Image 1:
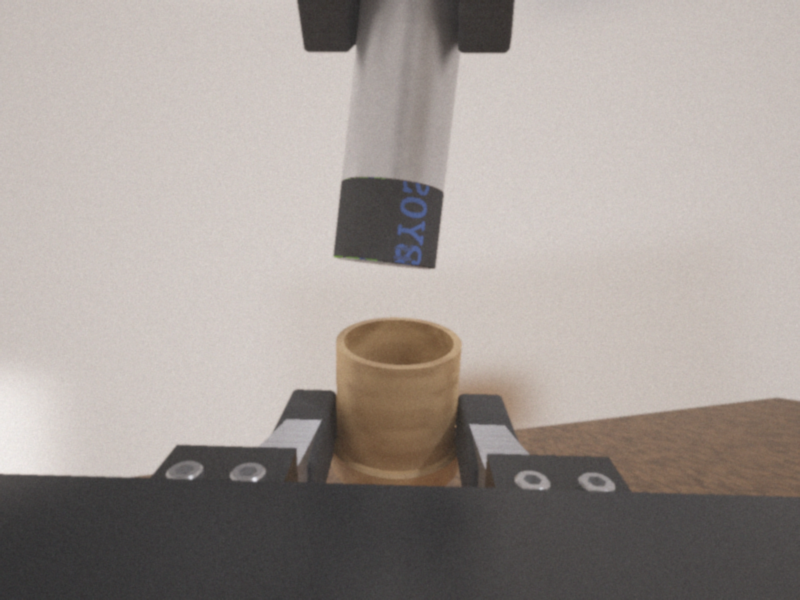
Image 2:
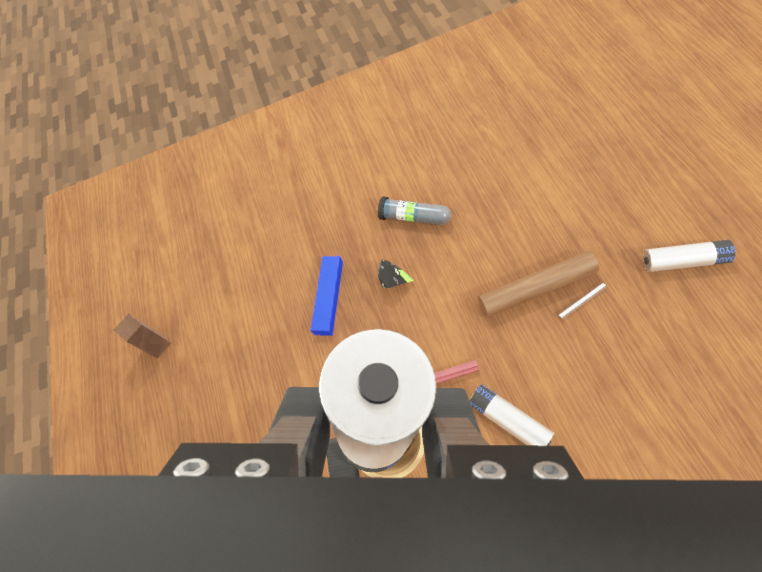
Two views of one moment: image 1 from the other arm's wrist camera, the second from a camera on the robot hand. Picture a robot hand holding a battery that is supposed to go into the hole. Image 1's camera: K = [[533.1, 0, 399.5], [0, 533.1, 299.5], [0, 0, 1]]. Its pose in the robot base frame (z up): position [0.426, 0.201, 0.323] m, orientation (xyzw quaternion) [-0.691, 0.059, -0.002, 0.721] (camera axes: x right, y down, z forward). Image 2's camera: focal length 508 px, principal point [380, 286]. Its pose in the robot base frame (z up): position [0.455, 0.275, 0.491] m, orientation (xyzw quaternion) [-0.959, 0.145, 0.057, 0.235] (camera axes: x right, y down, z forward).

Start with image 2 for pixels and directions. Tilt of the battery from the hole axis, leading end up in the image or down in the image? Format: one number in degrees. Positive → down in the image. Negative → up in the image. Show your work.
Leading end at [373, 436]
50 mm back along its center line: [376, 405]
If it were straight, that would be at [370, 482]
The difference has a component of 75.2 px up in the image
At about 4.85 px/mm, that's 75.2 / 4.85 = 15.5 mm
Its rear end leans asin(15.5 / 50) = 18° that way, so its leading end points down in the image
Answer: 18
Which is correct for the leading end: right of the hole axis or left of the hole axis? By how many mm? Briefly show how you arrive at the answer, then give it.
Leading end at [373, 436], hole at [387, 440]
Gap along the axis ≈ 14.6 mm
Pushed straight in, it lands at [373, 427]
Its miss has a component of 13.1 px left
Scale that way ≈ 2.99 px/mm
Offset = 13.1 / 2.99 = 4.4 mm
Answer: 4.4 mm left
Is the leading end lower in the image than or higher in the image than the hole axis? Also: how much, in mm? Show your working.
Leading end at [373, 436], hole at [387, 440]
Gap along the axis ≈ 14.6 mm
Pushed straight in, it lands at [373, 427]
Its miss has a component of 13.2 px up in the image
Scale that way ≈ 3.07 px/mm
Offset = 13.2 / 3.07 = 4.3 mm
Answer: 4.3 mm higher
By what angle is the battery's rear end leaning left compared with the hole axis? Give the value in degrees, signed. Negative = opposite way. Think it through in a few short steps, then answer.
Leading end at [373, 436]
50 mm back along its center line: [376, 405]
If it were straight, that would be at [370, 482]
The difference has a component of 5.6 px right
At about 4.72 px/mm, that's 5.6 / 4.72 = 1.2 mm
Its rear end leans asin(1.2 / 50) = 1° that way, so its leading end points left
Answer: -1
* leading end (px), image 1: [384, 264]
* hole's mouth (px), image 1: [399, 340]
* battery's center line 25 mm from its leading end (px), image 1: [398, 141]
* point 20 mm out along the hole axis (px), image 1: [402, 244]
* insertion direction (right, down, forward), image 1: [-0.03, 0.94, 0.34]
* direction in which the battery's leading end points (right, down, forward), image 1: [-0.11, 0.99, 0.04]
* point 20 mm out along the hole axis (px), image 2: [387, 454]
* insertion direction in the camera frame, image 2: [0.00, 0.10, 1.00]
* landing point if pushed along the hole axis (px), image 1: [382, 330]
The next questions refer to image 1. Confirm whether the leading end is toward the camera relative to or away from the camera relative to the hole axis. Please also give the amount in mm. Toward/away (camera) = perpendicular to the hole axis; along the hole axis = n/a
5.1 mm away
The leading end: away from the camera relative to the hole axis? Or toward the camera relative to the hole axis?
away
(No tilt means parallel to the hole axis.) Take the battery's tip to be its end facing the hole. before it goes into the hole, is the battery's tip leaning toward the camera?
yes
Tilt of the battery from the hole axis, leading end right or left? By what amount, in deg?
5 degrees left
